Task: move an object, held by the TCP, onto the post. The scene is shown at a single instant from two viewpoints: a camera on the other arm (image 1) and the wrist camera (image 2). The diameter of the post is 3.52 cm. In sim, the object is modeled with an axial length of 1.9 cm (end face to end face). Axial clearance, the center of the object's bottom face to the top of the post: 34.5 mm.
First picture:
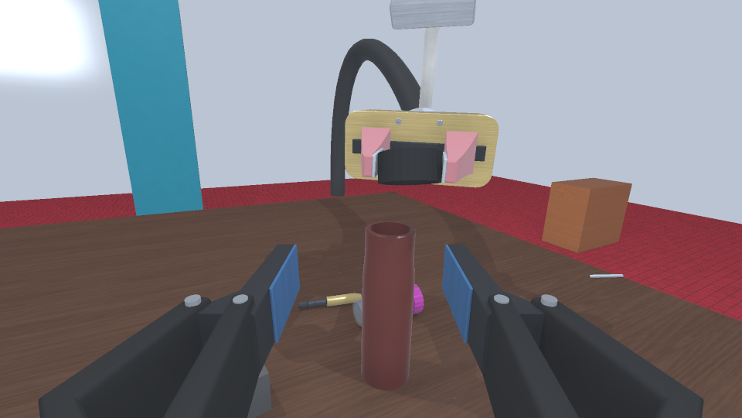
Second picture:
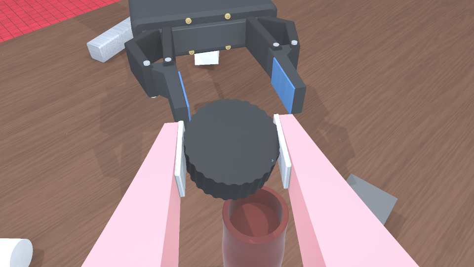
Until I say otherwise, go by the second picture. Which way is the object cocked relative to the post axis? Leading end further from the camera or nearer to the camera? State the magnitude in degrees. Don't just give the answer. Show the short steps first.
Leading end at (229, 157)
10 mm back along its center line: (231, 148)
If it were straight, that would be at (228, 143)
The difference has a component of 4.1 px nearer to the camera
At about 1.71 px/mm, that's 4.1 / 1.71 = 2.4 mm
Its rear end leans asin(2.4 / 10) = 14° that way, so its leading end points further from the camera
Answer: Further, 14°
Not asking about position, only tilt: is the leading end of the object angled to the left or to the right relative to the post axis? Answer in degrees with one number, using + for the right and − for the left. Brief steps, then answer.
Leading end at (229, 157)
10 mm back along its center line: (231, 148)
If it were straight, that would be at (228, 143)
The difference has a component of 2.4 px to the right
At about 2.26 px/mm, that's 2.4 / 2.26 = 1.1 mm
Its rear end leans asin(1.1 / 10) = 6° that way, so its leading end points to the left
Answer: -6
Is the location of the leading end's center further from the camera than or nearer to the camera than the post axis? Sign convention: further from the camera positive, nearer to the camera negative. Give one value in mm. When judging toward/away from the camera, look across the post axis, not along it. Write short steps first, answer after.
The second picture: leading end at (229, 157), post at (255, 211)
The first picture: leading end at (409, 182), post at (390, 228)
Let g be the gap along the axis, d the offset away from the second picture's camera, and s the offset to the right in the second picture
s ≈ -13.3 mm
In the second picture it looks 23.1 mm out along the axis: 0.51 g + 0.86 d + 0.06 s = 23.1
In the first picture it looks 29.4 mm out along the axis: 0.95 g - 0.31 d + 0.07 s = 29.4
Solving: g = 34.3 mm, d = 7.4 mm
Answer: 7.4
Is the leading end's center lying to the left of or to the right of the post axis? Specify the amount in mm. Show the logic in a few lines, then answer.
Leading end at (229, 157), post at (255, 211)
Gap along the axis ≈ 34.5 mm
Pushed straight on, it lands at (230, 198)
Its miss has a component of 24.9 px to the left
Scale that way ≈ 1.88 px/mm
Offset = 24.9 / 1.88 = 13.2 mm
Answer: Left, 13.2 mm
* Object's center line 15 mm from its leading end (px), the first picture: (409, 159)
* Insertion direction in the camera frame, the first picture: [-0.02, 0.97, 0.26]
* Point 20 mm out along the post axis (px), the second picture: (256, 189)
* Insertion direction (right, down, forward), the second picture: [0.00, 0.69, 0.73]
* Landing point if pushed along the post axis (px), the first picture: (407, 234)
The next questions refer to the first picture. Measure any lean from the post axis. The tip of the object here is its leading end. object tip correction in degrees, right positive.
-3
